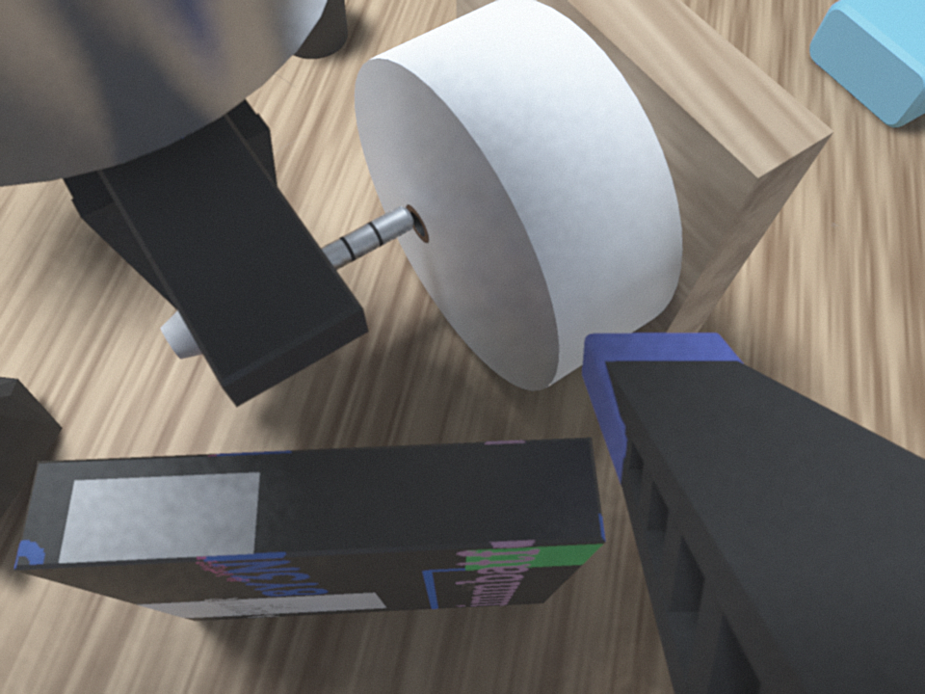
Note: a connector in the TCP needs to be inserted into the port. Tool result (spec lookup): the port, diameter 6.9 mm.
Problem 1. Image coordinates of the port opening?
(417, 224)
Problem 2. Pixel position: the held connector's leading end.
(408, 216)
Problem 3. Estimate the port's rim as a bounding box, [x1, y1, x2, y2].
[409, 211, 425, 236]
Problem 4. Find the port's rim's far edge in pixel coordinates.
(414, 225)
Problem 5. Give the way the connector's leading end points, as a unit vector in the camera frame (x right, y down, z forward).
[0.83, -0.50, 0.26]
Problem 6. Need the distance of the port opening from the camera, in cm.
17.8 cm
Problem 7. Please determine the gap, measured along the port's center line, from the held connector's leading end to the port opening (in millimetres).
2.5 mm
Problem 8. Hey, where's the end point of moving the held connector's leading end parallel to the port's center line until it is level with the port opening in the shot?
(417, 211)
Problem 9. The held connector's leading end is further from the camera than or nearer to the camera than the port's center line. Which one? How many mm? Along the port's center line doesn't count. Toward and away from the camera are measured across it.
Nearer, 4.6 mm
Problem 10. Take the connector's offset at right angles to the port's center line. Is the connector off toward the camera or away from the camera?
toward the camera
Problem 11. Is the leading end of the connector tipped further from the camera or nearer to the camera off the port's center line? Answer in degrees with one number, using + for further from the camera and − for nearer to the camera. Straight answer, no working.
0.0
